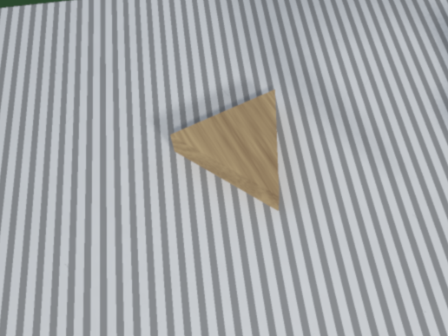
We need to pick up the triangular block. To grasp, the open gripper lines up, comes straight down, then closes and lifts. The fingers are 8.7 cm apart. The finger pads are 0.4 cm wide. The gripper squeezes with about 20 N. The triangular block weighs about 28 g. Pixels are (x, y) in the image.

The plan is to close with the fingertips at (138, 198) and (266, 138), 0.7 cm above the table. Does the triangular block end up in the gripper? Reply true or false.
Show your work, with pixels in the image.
Way in: a finger hits the triangular block at (273, 128).
Answer: false
